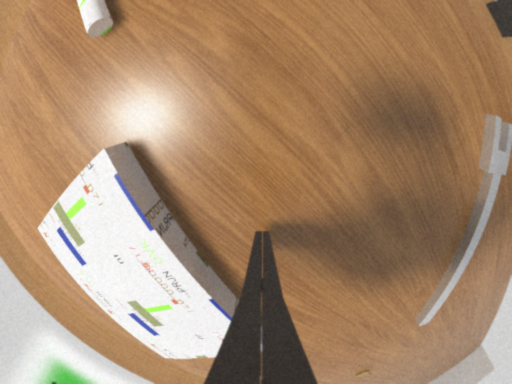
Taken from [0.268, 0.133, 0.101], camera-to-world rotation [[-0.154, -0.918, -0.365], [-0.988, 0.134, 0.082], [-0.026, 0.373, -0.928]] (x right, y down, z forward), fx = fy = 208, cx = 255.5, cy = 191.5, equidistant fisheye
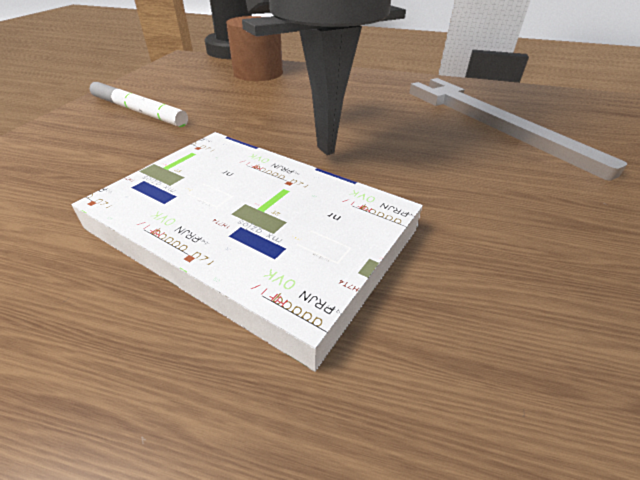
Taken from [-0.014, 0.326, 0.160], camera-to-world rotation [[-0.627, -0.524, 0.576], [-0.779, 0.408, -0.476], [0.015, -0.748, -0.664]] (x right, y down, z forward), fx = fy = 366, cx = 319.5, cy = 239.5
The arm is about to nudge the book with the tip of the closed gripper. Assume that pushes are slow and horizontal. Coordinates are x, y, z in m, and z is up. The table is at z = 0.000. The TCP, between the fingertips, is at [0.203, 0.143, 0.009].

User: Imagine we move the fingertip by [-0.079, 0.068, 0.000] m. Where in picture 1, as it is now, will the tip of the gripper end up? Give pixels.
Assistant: [194, 322]

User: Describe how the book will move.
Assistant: It slides, and turns clockwise by about 30° (seen from above).
